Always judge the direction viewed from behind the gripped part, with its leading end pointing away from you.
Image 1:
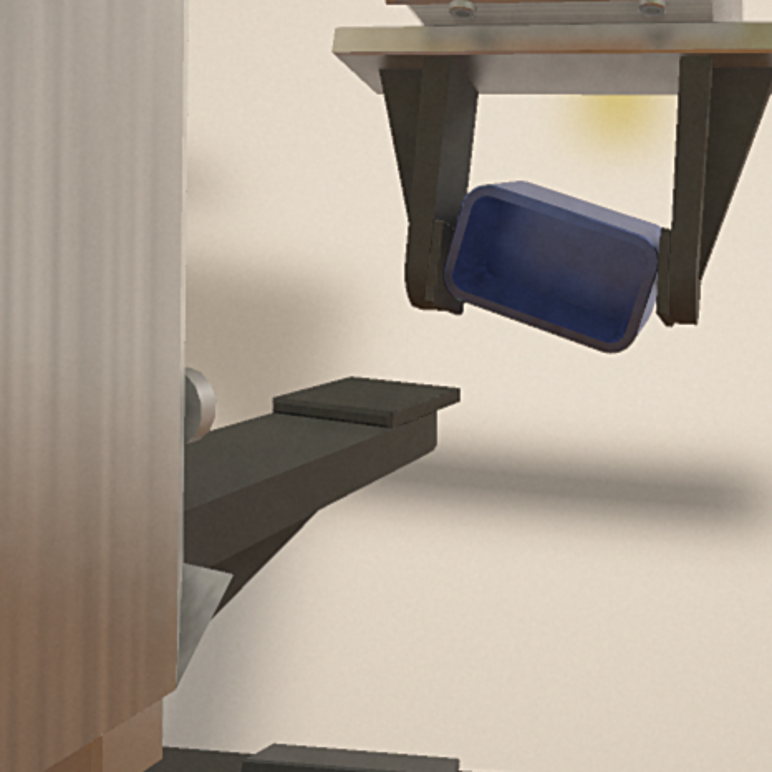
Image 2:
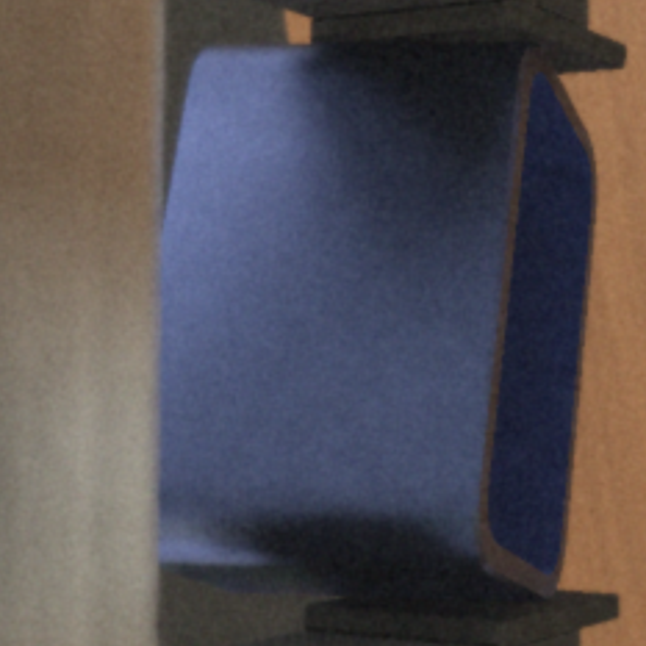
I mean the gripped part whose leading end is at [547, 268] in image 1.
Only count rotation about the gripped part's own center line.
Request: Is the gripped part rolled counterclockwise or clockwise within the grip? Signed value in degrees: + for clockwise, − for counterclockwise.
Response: -16.5

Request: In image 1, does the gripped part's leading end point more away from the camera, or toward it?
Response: toward
